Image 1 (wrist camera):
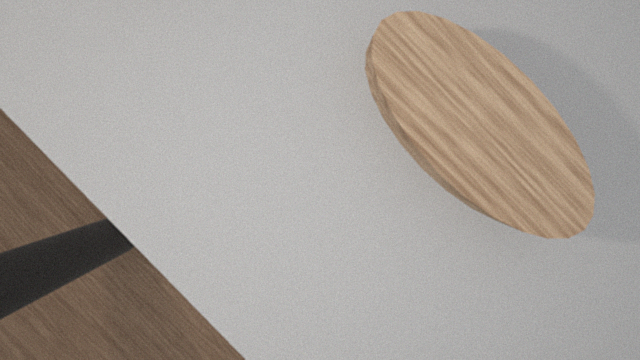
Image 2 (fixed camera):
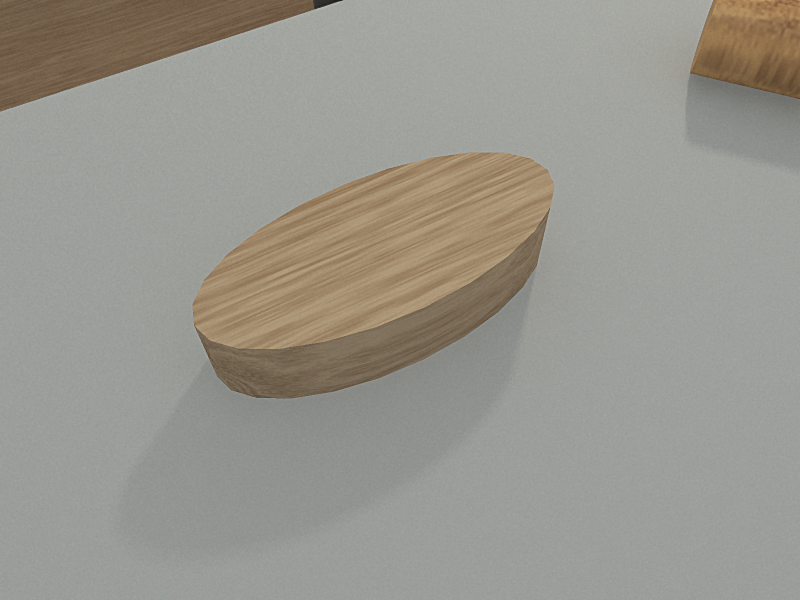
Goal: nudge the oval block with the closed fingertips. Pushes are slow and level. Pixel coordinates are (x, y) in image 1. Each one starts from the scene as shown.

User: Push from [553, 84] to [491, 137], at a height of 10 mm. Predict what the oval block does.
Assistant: It slides, and turns clockwise by about 25° (seen from above).

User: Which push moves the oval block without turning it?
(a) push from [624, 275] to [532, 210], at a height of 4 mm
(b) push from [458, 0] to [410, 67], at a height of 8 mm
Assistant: (a)

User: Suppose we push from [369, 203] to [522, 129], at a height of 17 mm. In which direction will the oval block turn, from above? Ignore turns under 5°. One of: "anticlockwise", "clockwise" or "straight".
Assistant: anticlockwise

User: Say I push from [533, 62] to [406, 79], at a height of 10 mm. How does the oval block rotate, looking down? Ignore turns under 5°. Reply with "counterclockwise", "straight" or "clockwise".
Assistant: counterclockwise

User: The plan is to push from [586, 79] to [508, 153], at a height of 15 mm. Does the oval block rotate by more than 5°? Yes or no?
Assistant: Yes

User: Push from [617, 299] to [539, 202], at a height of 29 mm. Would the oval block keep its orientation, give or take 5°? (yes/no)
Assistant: yes
